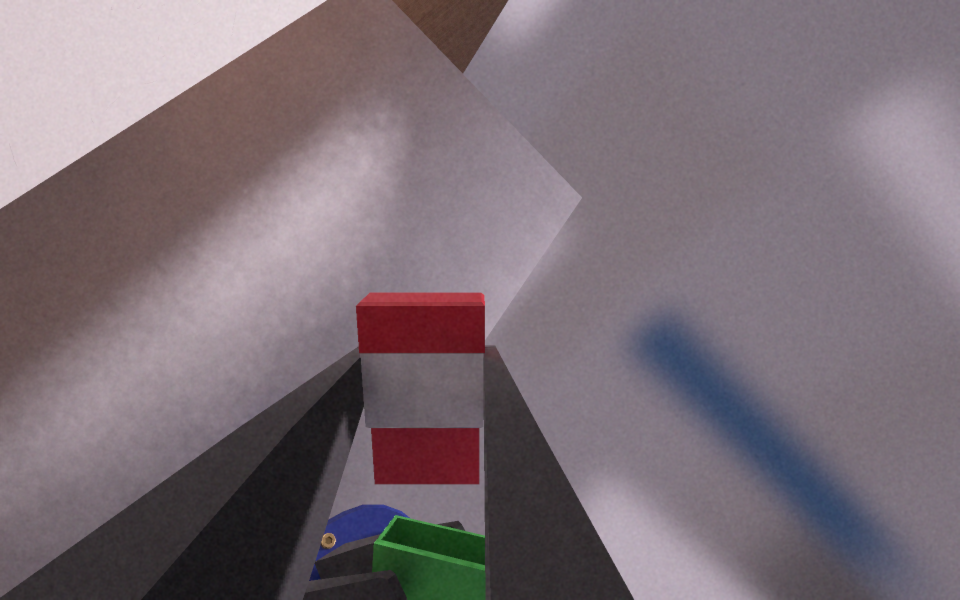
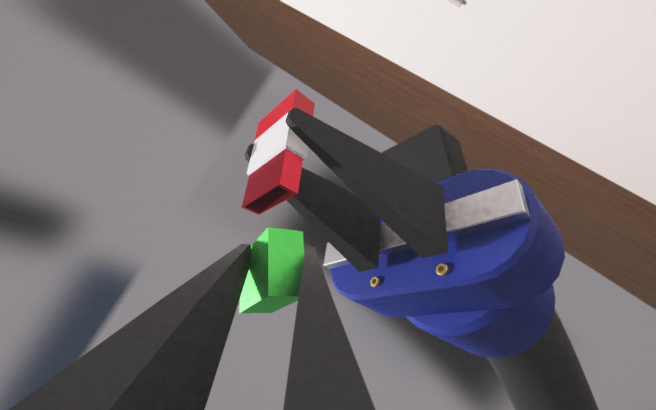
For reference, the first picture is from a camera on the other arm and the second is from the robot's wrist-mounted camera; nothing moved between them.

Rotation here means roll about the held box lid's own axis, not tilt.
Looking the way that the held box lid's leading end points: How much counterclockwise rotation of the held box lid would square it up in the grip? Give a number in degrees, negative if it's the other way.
27
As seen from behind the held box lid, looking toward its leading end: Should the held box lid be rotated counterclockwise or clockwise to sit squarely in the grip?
Counterclockwise
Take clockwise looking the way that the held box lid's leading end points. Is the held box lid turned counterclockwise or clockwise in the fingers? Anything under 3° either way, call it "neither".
Clockwise
